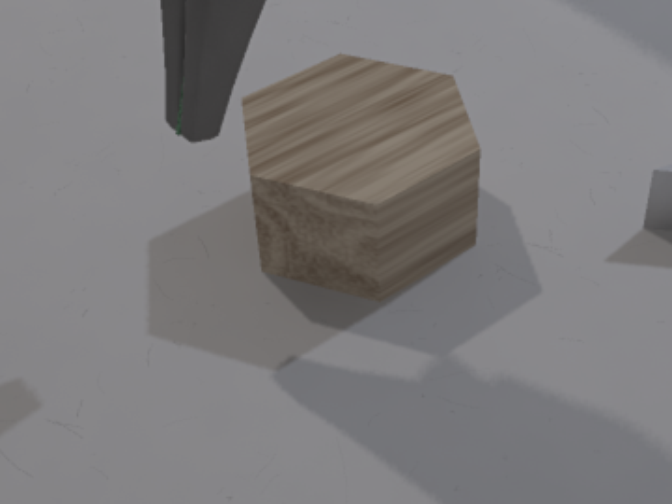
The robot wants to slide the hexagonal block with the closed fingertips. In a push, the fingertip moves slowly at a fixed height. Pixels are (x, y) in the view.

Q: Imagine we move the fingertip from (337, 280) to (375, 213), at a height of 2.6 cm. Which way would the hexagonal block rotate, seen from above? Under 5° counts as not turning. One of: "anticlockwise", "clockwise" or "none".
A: anticlockwise

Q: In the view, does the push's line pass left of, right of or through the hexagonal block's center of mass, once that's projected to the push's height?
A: Right of it

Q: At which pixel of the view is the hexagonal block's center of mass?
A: (359, 171)
